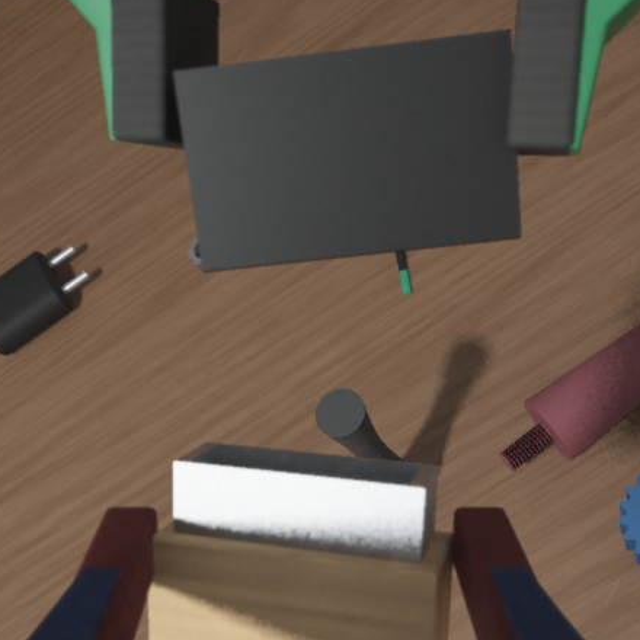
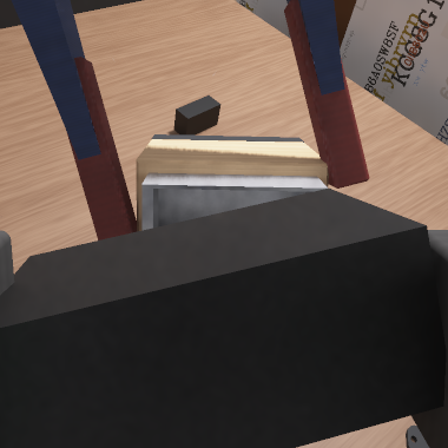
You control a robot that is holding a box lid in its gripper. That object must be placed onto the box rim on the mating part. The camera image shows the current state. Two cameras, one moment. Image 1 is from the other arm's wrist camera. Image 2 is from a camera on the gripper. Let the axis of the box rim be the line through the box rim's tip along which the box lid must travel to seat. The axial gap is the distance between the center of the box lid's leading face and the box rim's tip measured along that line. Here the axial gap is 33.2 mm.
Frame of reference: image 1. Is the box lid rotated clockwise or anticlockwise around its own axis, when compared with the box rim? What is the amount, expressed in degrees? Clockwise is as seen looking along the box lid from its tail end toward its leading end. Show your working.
Across its leading end, its midline runs from (212, 263) to (512, 231)
Matched to the box rim, that would run from (220, 259) to (513, 235)
So it's rolled about 12° anticlockwise
So: Anticlockwise, 12 degrees
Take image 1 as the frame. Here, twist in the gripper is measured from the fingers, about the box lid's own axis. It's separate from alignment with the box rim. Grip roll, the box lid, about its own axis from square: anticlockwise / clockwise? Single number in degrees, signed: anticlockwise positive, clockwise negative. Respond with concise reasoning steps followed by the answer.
Across its leading end, its midline runs from (212, 263) to (512, 231)
Square in the fingers, that would run from (219, 259) to (513, 235)
So it's rolled about 12° anticlockwise
So: 12
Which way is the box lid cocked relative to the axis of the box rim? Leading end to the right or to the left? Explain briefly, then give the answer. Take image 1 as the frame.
Leading end at (360, 247)
20 mm back along its center line: (346, 103)
If it were straight, that would be at (366, 103)
The difference has a component of 20.3 px to the left
At about 7.16 px/mm, that's 20.3 / 7.16 = 2.8 mm
Its tail end leans asin(2.8 / 20) = 8° that way, so its leading end points to the right
So: Right
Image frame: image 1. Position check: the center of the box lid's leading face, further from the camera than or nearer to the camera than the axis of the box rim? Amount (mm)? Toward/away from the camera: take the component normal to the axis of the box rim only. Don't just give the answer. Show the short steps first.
Image 1: leading end at (360, 247), box rim at (307, 463)
Image 2: leading end at (196, 281), box rim at (234, 217)
Let g be the gap along the axis, d the offset away from image 1's camera, and s the offset to the right in image 1
s ≈ 6.7 mm
In image 1 it looks 31.5 mm out along the axis: 0.97 g + 0.26 d - 0.01 s = 31.5
In image 2 it looks 8.3 mm out along the axis: 0.3 g + 0.95 d + 0.06 s = 8.3
Solving: g = 33.1 mm, d = -2.1 mm
So: Nearer, 2.1 mm
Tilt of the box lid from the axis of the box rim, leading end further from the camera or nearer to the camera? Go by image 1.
Further
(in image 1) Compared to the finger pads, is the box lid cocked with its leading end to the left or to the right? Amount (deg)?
Right, 7 degrees
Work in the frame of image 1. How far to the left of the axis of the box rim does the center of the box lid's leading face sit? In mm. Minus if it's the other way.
-6.7
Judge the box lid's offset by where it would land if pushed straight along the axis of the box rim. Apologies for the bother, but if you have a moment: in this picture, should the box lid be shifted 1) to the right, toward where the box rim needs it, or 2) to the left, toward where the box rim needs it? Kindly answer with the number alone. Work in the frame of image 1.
2
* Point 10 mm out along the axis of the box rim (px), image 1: (309, 400)
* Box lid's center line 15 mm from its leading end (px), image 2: (209, 323)
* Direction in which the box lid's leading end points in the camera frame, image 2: [-0.12, -0.10, 0.99]
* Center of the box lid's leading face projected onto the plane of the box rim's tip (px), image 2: (200, 214)
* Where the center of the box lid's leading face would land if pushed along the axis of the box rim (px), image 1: (350, 469)
